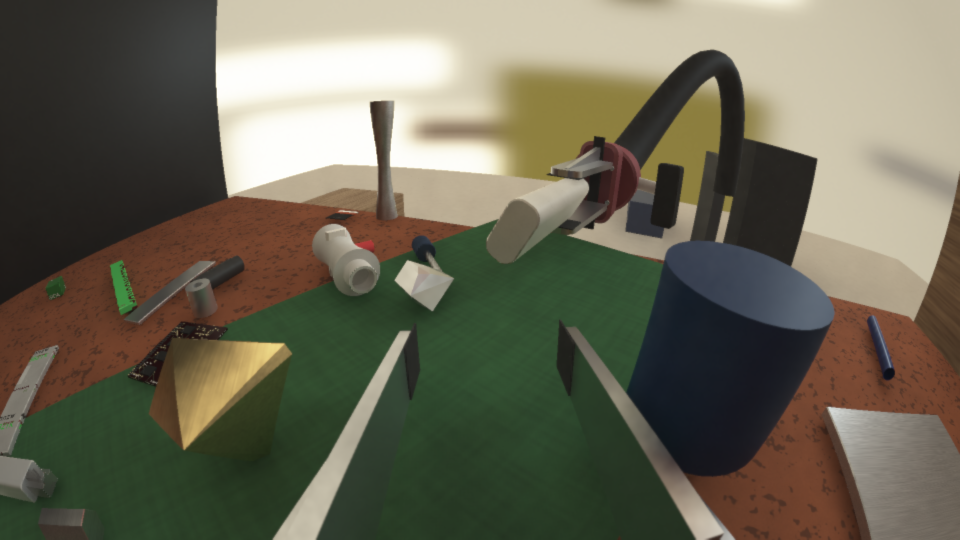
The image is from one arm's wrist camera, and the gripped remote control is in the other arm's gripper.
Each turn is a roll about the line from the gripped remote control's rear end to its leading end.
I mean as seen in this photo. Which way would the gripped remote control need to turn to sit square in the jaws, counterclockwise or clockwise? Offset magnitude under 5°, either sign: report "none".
Counterclockwise
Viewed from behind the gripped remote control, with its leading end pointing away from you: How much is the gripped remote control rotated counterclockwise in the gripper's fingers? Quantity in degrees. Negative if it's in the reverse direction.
27
